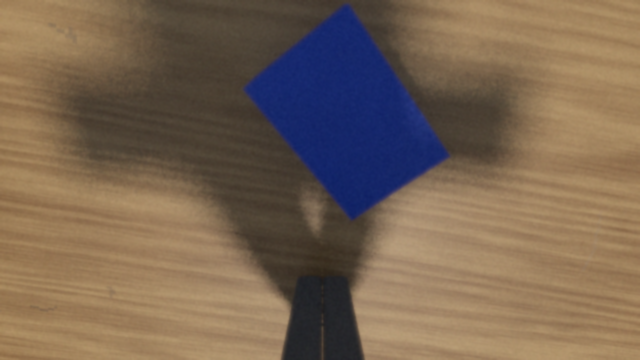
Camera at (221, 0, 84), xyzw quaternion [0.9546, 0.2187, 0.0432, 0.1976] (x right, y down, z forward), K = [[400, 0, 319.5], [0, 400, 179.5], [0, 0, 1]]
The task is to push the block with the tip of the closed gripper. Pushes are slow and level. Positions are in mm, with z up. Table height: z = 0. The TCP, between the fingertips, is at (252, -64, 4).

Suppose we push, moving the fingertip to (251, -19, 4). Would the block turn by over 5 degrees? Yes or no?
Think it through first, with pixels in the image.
The push goes from (322, 310) to (405, 160).
In the image, it goes mostly up.
The center of mass is at (348, 115).
The push's line passes right of the center of mass.
Pushing up, right of the center of mass, turns it counterclockwise.
Answer: Yes
